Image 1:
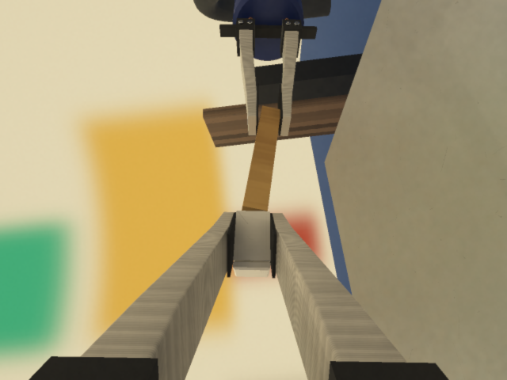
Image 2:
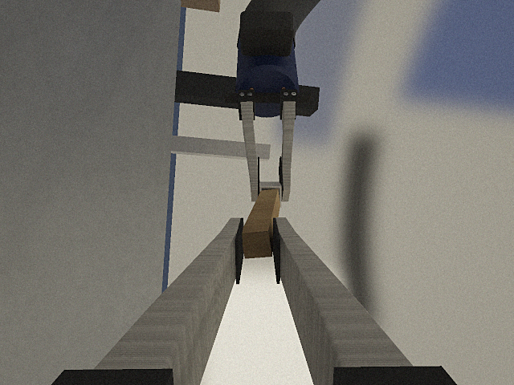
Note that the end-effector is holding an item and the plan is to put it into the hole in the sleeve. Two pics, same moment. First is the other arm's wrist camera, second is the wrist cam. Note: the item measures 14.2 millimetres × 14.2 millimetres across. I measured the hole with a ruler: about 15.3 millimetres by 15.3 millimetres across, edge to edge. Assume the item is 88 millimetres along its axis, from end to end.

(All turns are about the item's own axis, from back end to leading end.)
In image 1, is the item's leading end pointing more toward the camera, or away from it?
Toward
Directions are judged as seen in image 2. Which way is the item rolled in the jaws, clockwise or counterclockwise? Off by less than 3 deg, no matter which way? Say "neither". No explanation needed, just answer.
Counterclockwise
